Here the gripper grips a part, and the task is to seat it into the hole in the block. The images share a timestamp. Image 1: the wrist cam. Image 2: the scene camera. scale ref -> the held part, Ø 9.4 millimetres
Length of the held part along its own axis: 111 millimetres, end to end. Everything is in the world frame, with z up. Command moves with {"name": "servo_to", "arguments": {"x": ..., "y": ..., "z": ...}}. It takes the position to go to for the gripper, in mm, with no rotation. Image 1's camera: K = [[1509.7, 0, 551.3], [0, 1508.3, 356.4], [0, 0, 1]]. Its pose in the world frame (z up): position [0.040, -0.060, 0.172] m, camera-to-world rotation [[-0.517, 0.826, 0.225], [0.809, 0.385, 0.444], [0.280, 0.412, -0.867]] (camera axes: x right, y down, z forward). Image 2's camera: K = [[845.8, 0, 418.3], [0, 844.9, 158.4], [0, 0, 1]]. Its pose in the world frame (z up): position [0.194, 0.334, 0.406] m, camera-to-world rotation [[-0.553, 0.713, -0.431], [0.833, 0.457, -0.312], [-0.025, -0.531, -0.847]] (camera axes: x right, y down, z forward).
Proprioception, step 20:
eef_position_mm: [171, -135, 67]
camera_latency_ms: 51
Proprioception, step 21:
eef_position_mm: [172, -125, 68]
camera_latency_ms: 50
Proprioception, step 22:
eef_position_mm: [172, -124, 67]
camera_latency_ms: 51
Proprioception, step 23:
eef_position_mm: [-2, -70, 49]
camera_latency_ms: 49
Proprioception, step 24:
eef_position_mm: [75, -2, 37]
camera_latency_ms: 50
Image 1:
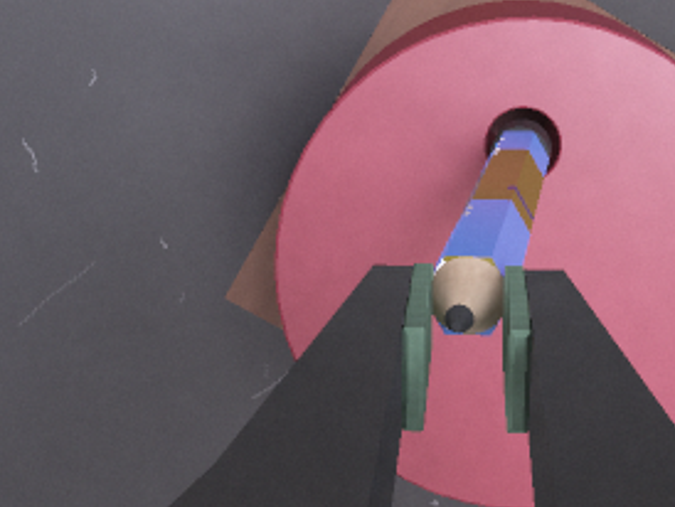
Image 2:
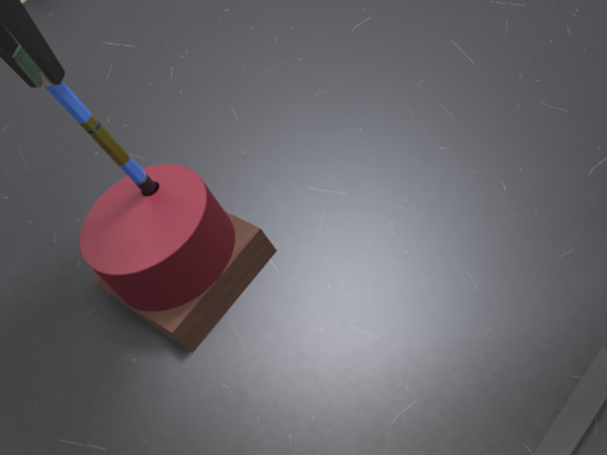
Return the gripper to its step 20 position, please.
{"name": "servo_to", "arguments": {"x": 171, "y": -135, "z": 67}}

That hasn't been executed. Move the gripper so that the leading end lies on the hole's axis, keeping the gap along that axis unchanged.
{"name": "servo_to", "arguments": {"x": 75, "y": -2, "z": 37}}
